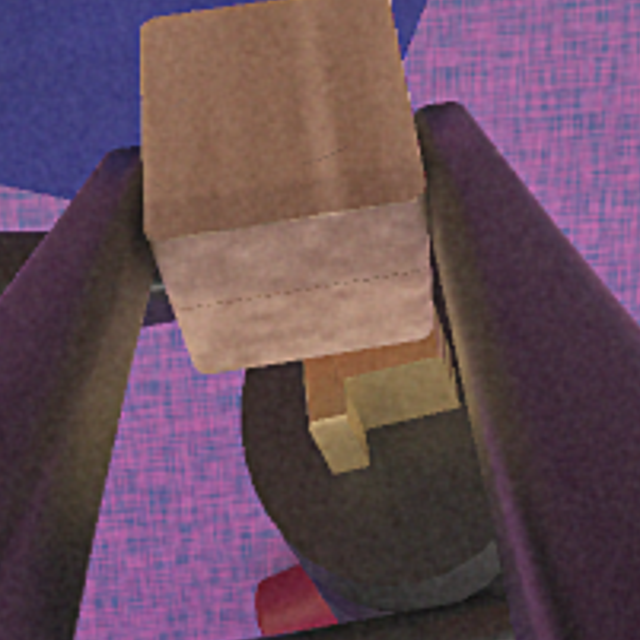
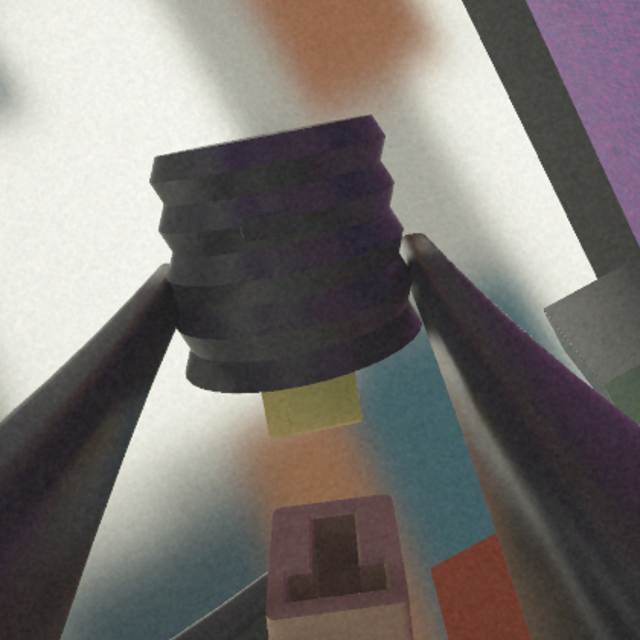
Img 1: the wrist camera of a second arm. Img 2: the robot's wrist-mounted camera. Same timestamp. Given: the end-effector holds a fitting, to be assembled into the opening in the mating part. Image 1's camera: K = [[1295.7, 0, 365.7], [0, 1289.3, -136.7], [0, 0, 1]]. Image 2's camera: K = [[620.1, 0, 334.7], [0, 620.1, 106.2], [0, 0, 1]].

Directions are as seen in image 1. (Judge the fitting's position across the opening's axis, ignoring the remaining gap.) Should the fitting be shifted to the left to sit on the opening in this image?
Yes
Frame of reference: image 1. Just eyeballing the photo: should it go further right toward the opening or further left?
It should go further left.
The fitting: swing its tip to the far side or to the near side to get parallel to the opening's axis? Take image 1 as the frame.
Near side
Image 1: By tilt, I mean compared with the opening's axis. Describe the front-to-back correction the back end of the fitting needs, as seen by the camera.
Leaning away from the camera
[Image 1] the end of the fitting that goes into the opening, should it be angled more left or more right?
right
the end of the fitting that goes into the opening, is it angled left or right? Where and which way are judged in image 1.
left
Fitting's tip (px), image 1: (368, 343)
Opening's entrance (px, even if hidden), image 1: (302, 246)
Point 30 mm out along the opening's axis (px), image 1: (327, 378)
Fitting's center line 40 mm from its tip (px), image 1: (434, 494)
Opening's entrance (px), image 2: (334, 550)
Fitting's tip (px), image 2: (317, 409)
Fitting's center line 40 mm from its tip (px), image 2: (273, 179)
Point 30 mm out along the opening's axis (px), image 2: (314, 384)
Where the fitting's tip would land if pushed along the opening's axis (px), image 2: (331, 526)
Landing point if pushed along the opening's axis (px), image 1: (355, 240)
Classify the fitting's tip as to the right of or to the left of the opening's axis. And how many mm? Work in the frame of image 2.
0.0 mm
